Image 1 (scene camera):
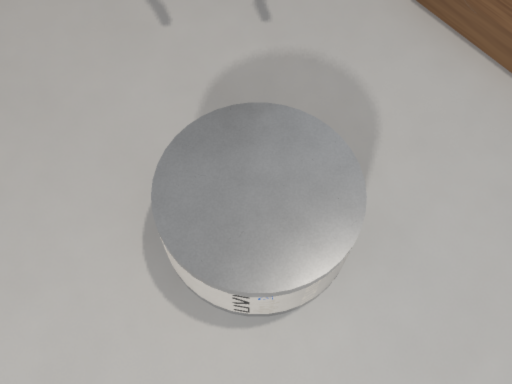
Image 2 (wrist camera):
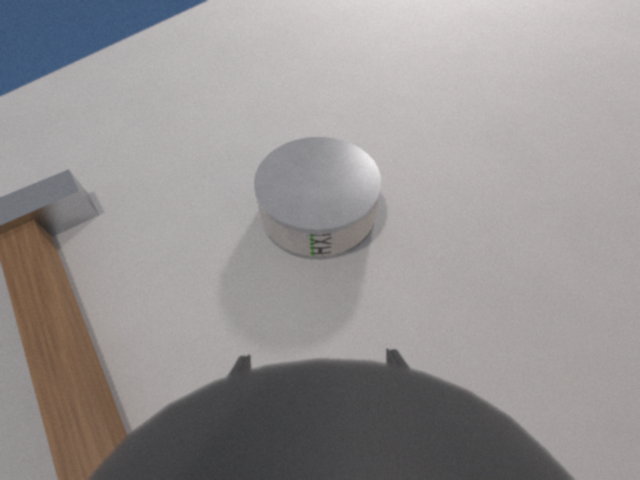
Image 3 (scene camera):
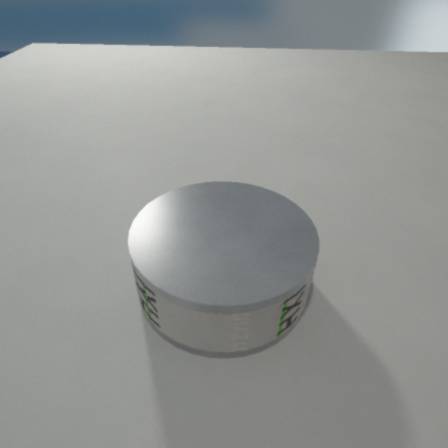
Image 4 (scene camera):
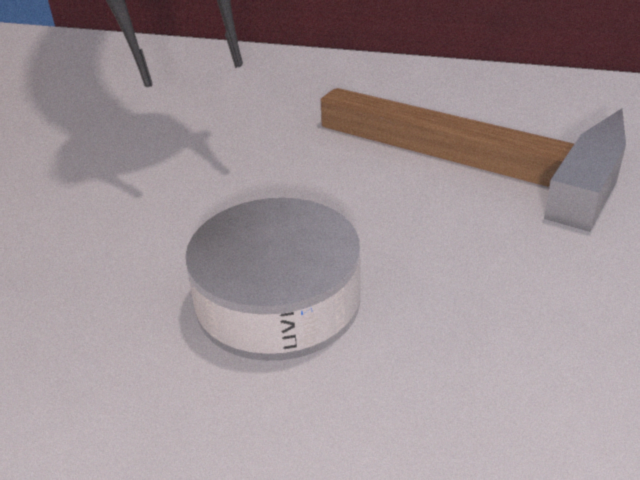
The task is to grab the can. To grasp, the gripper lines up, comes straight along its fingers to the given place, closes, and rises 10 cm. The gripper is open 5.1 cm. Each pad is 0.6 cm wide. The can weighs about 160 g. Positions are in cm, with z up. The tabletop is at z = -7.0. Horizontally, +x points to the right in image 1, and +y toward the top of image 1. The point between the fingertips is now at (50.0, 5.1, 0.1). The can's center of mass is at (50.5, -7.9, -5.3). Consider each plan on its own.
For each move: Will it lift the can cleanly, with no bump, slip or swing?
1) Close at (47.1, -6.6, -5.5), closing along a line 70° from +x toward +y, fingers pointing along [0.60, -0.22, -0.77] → No
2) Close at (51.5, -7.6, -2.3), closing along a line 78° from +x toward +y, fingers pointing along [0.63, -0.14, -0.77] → No
